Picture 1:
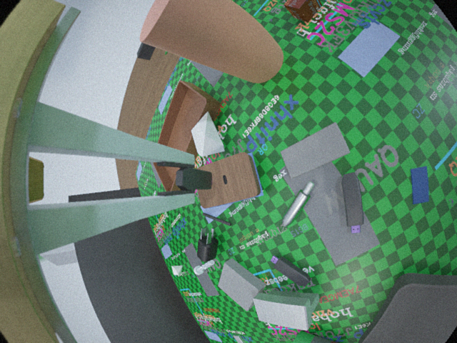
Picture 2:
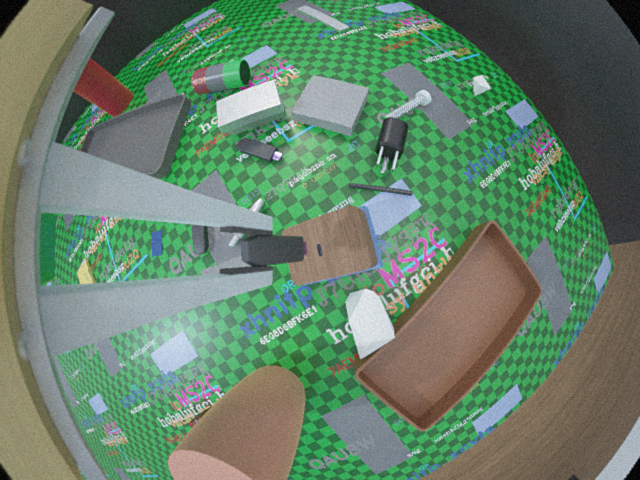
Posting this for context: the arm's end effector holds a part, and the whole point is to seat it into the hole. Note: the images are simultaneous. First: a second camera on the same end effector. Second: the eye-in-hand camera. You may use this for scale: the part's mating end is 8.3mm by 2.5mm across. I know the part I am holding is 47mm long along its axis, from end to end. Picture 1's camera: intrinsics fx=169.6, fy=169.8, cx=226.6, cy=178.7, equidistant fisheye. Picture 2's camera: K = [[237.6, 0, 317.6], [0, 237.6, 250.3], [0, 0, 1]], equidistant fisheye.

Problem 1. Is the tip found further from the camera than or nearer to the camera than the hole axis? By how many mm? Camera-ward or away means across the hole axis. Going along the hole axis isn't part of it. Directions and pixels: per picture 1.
further, 2.8 mm

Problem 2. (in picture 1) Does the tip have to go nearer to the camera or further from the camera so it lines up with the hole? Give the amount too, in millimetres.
nearer, 2.8 mm

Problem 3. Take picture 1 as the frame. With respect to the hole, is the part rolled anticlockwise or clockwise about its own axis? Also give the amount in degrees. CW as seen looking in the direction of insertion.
clockwise, 15°

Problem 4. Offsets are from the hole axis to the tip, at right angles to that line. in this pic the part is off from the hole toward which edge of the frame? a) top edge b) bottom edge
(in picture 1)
b

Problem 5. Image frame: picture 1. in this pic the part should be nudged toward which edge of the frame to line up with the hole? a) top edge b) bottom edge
a

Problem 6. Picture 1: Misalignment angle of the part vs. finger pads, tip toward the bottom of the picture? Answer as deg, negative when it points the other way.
2

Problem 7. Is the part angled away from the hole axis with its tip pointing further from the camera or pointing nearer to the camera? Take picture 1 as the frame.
further

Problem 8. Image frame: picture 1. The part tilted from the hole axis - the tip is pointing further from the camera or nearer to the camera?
further

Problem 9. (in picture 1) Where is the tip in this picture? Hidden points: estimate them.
(211, 180)

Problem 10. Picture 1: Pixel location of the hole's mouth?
(225, 179)

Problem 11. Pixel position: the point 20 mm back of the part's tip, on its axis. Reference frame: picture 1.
(200, 179)

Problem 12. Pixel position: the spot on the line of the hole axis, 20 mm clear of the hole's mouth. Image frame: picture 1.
(216, 179)

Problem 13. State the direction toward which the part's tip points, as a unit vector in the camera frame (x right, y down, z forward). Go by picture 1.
[0.32, 0.04, 0.95]

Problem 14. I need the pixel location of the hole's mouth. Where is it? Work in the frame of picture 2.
(319, 250)

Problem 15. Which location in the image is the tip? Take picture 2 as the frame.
(305, 248)

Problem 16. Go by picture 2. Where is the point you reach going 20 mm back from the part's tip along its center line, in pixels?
(283, 249)

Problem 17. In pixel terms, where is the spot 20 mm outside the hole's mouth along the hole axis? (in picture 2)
(304, 250)

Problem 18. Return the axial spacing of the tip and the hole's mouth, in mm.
23.9 mm

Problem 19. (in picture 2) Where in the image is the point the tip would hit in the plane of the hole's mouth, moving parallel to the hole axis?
(323, 248)

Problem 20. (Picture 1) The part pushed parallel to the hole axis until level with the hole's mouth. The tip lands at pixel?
(222, 181)
